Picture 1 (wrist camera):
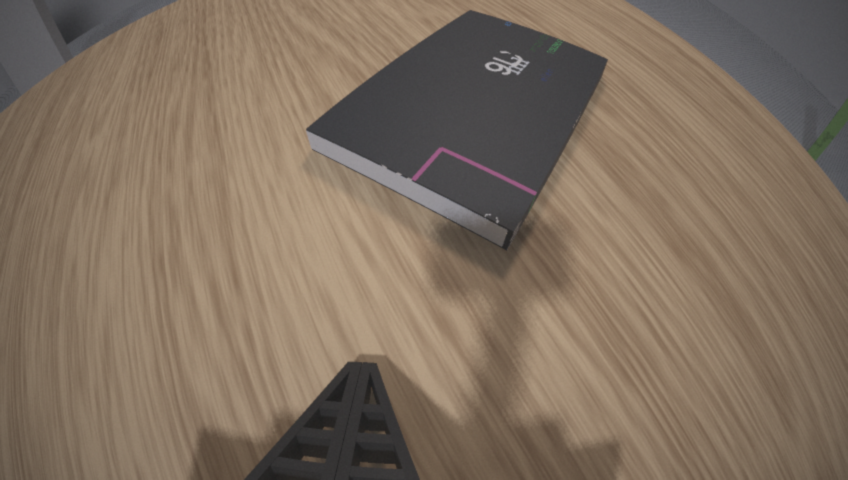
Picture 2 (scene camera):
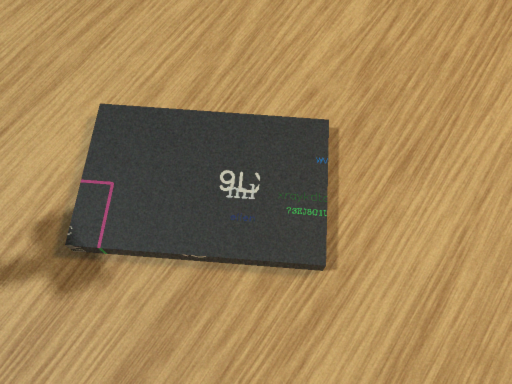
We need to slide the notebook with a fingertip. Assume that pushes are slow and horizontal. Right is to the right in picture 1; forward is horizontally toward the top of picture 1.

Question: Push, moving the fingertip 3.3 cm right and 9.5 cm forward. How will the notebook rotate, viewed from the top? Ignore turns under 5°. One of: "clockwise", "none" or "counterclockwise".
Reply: none

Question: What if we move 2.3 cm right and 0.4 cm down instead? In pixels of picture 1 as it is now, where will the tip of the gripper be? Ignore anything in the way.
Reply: [440, 373]
